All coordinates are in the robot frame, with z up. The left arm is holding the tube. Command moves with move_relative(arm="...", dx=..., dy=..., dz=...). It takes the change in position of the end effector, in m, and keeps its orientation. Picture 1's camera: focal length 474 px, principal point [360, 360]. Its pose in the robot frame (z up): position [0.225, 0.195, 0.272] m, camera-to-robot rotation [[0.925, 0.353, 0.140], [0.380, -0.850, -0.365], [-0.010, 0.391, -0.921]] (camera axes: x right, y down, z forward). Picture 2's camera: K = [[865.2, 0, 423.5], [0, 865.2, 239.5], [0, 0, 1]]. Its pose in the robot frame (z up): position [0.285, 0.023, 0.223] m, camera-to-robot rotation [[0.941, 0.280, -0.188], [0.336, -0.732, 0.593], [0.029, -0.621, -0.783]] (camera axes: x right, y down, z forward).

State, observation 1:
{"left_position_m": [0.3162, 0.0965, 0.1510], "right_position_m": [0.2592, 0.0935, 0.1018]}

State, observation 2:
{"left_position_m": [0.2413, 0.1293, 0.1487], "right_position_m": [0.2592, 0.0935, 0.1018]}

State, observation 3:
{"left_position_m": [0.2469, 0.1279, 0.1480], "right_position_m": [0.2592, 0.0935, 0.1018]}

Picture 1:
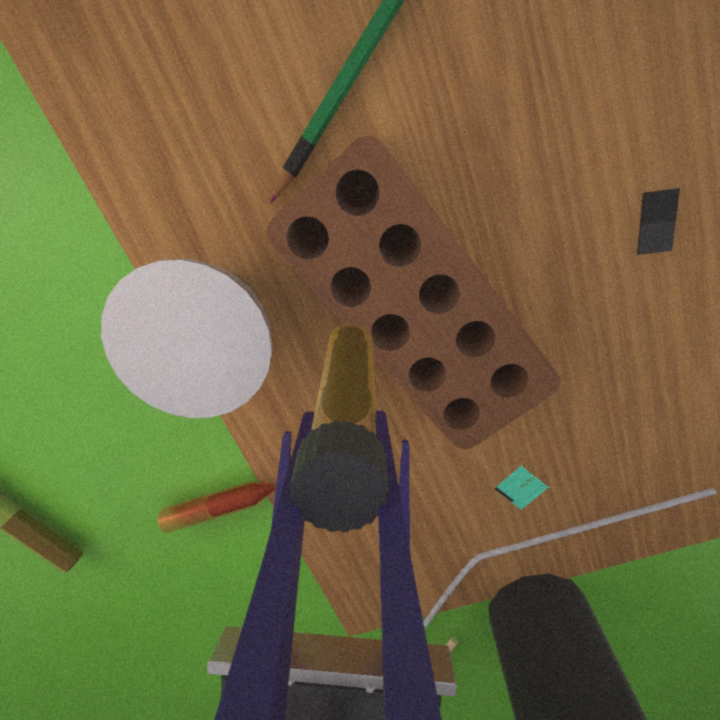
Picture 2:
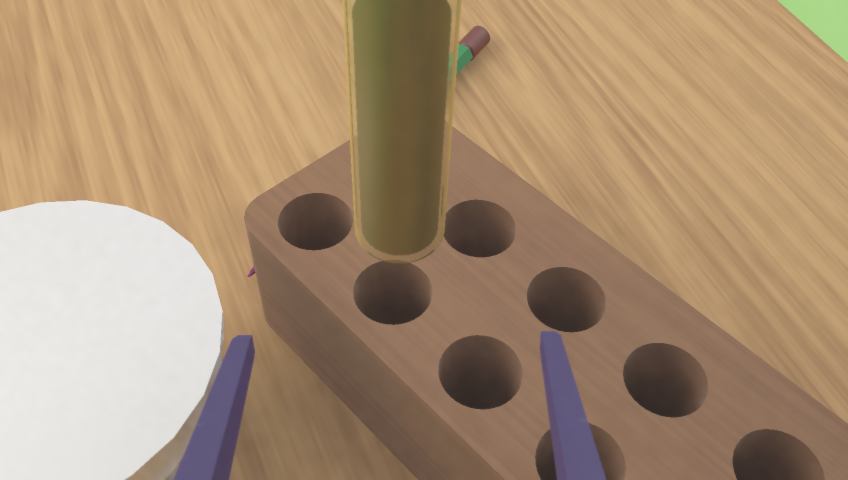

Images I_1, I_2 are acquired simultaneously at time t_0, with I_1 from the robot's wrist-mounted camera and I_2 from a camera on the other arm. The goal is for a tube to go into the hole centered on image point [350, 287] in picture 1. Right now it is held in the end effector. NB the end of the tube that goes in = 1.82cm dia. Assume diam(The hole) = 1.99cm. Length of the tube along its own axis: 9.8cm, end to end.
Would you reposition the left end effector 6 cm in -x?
move_relative(arm="left", dx=-0.0600, dy=0.0000, dz=0.0000)
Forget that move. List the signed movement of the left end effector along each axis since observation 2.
[0.0056, -0.0014, -0.0007]
